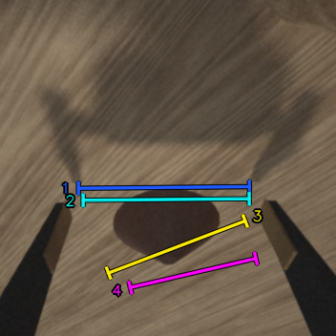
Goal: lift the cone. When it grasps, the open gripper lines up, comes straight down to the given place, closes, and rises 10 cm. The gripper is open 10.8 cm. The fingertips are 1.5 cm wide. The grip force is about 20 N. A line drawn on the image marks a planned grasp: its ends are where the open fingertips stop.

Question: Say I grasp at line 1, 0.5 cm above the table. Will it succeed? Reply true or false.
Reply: false
